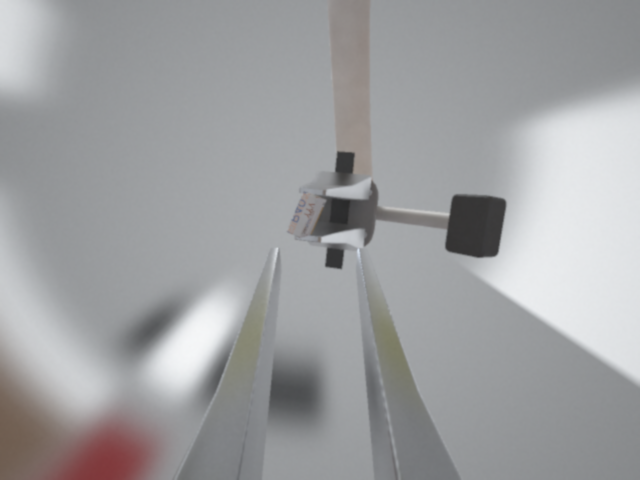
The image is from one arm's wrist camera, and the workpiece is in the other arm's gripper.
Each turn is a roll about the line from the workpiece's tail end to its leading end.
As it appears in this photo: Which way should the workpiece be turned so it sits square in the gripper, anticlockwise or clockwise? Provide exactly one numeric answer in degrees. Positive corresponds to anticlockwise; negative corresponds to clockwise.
17.9
